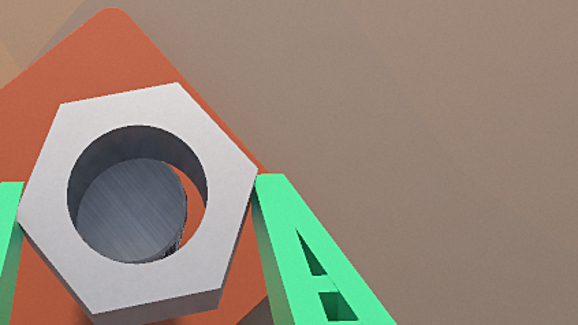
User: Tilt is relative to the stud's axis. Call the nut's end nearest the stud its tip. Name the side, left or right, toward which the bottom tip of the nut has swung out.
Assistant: right

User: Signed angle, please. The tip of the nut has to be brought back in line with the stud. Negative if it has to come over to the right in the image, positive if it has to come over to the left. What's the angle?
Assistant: 2°

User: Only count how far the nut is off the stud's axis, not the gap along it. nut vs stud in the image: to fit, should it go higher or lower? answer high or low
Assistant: high

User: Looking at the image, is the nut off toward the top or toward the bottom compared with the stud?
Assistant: It's off toward the bottom of the image.

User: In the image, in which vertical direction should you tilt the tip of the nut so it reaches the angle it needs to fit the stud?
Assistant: Up

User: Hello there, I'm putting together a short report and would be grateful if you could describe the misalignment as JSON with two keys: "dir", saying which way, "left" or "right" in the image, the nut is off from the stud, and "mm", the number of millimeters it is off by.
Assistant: {"dir": "right", "mm": 1.7}
